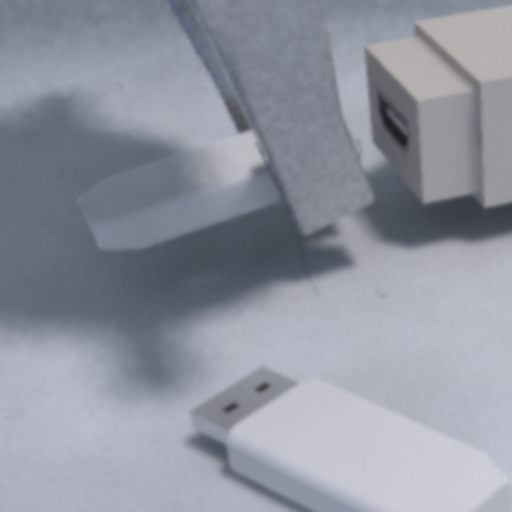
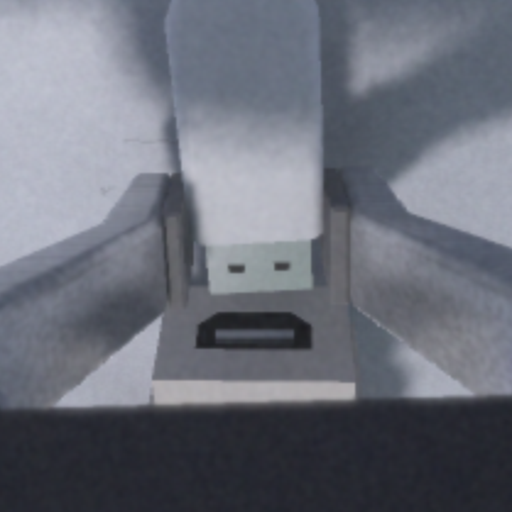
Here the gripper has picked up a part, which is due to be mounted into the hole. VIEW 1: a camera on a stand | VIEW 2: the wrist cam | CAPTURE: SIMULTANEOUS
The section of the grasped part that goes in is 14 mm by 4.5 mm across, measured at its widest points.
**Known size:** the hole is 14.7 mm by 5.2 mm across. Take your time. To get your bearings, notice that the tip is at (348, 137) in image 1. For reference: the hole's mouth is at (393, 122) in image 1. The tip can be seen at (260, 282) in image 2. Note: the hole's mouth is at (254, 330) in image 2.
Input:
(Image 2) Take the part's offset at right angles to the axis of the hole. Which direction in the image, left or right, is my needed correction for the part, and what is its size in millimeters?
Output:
Left, 1.2 mm
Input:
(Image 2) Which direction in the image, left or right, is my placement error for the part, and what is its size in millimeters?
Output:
Right, 1.2 mm
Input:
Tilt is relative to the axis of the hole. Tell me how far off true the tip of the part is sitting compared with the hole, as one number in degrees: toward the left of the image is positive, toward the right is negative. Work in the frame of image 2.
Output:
-1.7°
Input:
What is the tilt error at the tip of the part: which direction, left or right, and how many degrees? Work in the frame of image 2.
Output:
Right, 1.7°
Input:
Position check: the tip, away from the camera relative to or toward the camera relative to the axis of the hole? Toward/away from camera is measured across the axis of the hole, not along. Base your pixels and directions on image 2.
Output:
away
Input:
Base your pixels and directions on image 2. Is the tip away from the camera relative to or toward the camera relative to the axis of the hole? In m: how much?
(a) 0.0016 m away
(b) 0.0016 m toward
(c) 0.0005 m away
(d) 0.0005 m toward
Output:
a
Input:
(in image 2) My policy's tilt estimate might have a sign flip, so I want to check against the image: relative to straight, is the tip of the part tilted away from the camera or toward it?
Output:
The tip is tilted toward the camera.
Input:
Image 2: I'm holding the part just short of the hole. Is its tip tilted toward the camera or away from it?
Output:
Toward the camera.
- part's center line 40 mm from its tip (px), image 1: (121, 213)
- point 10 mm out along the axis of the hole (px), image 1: (337, 133)
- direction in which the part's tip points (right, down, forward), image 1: [0.90, -0.36, 0.23]
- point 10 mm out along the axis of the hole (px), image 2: (252, 279)
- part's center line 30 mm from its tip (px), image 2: (246, 86)
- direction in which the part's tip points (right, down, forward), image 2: [0.07, 0.91, 0.41]
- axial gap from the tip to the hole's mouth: 0.0078 m
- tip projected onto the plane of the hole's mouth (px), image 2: (262, 321)
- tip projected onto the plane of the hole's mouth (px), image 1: (391, 129)
